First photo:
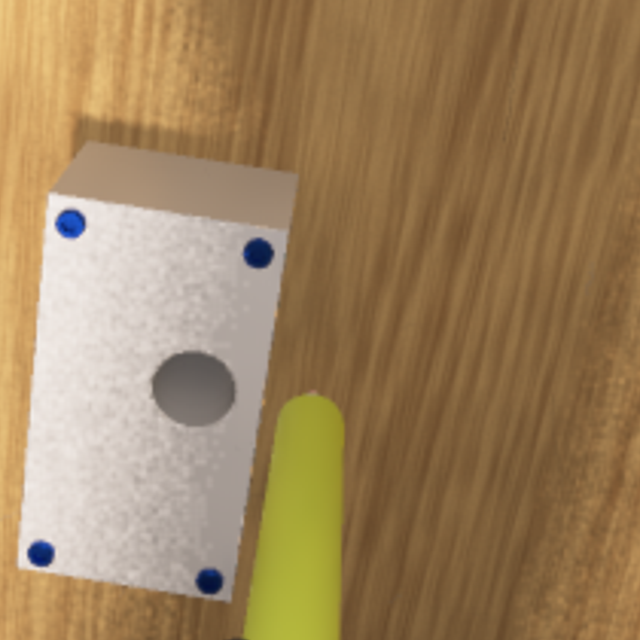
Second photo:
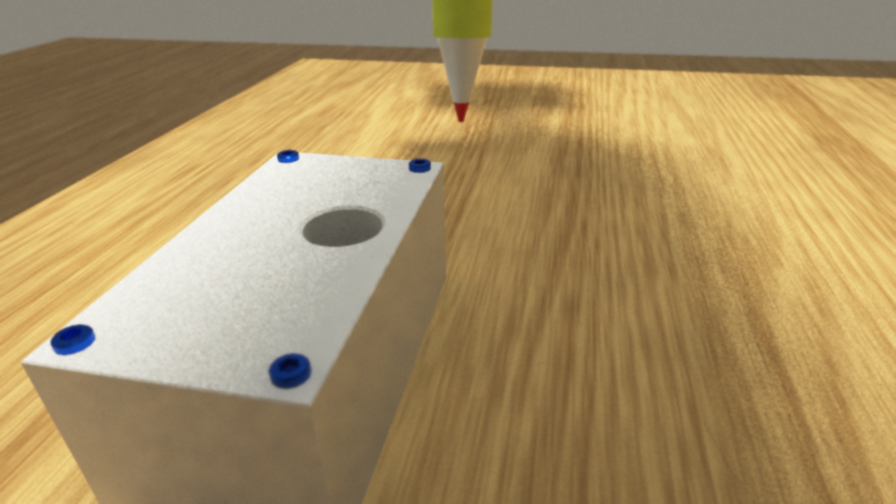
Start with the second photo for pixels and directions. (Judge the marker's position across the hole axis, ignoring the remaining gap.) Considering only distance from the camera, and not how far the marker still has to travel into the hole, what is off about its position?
It is too far from the camera
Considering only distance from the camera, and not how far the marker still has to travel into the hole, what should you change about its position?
Move it closer to the camera
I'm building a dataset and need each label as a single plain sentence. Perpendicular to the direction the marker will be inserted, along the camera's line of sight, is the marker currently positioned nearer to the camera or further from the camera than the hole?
It is positioned further from the camera.
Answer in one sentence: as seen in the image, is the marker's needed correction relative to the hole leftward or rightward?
Its needed correction is leftward.
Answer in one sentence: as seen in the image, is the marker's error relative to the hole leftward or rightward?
Its error is rightward.
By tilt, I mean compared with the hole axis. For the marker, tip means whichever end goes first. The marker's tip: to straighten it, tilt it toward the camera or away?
Away, by 7°.
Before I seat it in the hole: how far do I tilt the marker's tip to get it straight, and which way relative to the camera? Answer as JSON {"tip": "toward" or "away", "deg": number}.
{"tip": "away", "deg": 7}
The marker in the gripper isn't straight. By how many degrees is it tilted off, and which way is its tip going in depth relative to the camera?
7°, tip toward the camera
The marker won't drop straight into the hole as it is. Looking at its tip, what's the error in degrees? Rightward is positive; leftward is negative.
-2°
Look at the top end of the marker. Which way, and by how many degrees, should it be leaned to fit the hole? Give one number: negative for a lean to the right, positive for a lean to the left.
+2°
